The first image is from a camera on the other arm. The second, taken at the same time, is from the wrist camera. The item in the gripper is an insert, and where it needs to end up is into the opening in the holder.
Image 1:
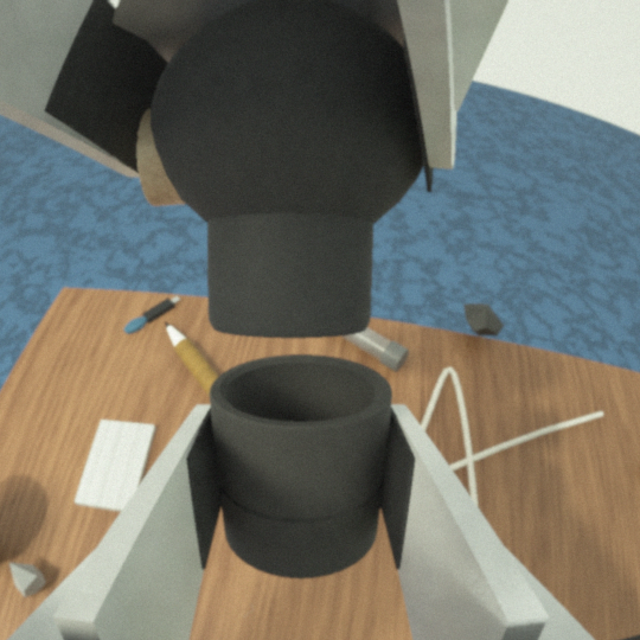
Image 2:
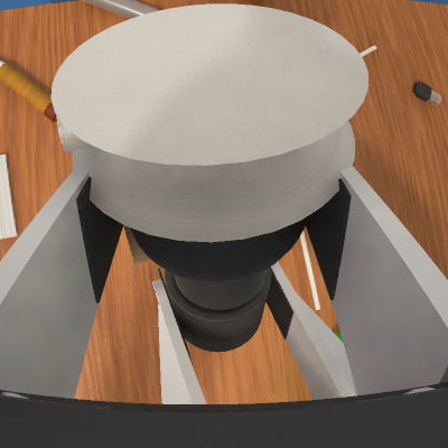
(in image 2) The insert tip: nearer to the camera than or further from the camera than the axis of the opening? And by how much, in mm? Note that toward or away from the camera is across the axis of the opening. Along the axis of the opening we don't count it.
nearer, 7 mm

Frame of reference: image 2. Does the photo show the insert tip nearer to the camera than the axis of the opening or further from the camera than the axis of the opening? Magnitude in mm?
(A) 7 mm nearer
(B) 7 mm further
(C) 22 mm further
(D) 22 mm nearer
A

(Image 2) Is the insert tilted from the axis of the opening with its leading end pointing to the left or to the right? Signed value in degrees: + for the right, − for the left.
+2

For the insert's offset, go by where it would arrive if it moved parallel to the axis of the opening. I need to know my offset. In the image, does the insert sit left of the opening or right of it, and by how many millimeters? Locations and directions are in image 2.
Right of it, 1 mm

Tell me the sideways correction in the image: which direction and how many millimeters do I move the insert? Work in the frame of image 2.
Left, 1 mm

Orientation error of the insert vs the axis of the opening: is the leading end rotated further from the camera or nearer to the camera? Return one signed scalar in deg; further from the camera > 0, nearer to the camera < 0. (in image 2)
-8

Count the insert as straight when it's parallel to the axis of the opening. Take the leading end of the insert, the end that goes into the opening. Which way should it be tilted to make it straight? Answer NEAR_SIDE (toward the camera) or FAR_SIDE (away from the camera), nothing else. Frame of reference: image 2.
FAR_SIDE
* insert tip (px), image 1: [289, 325]
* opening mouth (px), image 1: [300, 384]
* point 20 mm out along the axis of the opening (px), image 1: [300, 278]
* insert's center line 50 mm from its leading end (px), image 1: [293, 37]
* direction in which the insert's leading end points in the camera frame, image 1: [-0.01, 0.94, 0.34]
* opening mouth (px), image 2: [218, 271]
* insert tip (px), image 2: [220, 272]
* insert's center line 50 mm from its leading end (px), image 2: [212, 131]
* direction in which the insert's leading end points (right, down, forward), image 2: [0.05, 0.73, 0.69]
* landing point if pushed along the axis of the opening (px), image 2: [220, 291]
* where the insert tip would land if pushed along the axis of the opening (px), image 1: [290, 399]

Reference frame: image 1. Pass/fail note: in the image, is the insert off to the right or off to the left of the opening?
Off to the left
